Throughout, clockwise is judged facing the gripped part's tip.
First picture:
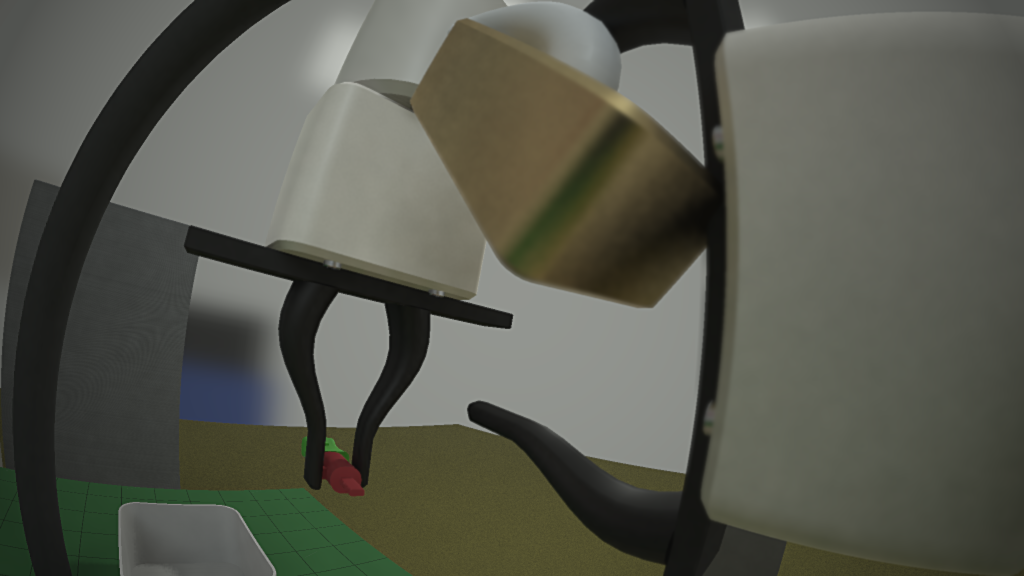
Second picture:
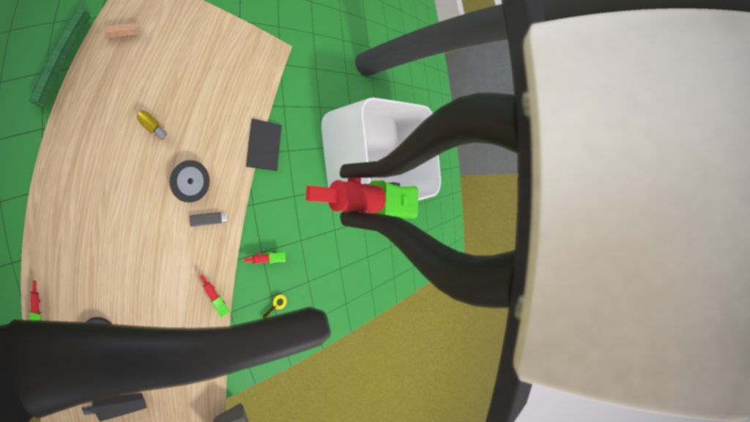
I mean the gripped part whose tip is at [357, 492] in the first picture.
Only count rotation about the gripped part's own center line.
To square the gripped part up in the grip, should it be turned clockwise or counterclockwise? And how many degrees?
2° clockwise
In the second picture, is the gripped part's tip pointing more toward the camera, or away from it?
toward
